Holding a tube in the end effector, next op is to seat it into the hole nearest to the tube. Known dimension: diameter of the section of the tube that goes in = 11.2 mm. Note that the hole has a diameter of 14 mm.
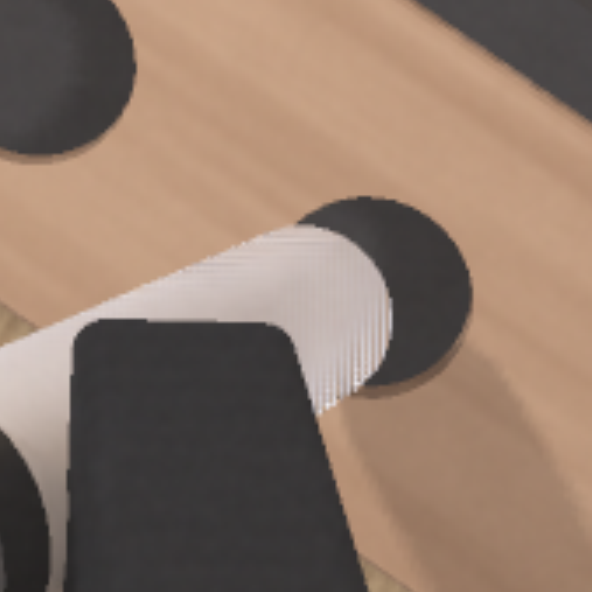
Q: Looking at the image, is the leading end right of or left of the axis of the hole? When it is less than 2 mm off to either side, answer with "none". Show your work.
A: Leading end at (308, 312), hole at (368, 298)
Gap along the axis ≈ 14.3 mm
Pushed straight in, it lands at (310, 252)
Its miss has a component of 57.7 px left
Scale that way ≈ 14.91 px/mm
Offset = 57.7 / 14.91 = 3.9 mm
Answer: Left
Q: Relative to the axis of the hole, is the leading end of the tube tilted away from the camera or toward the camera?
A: Away
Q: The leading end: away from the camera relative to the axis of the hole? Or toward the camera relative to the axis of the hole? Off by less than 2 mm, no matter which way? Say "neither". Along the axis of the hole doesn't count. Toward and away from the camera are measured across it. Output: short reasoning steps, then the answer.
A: Leading end at (308, 312), hole at (368, 298)
Gap along the axis ≈ 14.3 mm
Pushed straight in, it lands at (310, 252)
Its miss has a component of 43.9 px toward the camera
Scale that way ≈ 14.41 px/mm
Offset = 43.9 / 14.41 = 3.0 mm
Answer: Toward
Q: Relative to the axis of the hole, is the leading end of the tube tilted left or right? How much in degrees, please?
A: Right, 13°
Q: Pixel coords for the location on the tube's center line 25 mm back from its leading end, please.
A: (204, 370)
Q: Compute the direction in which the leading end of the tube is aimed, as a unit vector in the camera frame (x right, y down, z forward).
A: [0.35, 0.04, 0.94]
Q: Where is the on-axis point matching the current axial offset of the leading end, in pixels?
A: (369, 361)
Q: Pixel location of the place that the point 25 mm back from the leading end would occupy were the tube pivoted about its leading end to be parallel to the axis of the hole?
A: (302, 441)
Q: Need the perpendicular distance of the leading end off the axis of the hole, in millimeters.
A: 4.9 mm
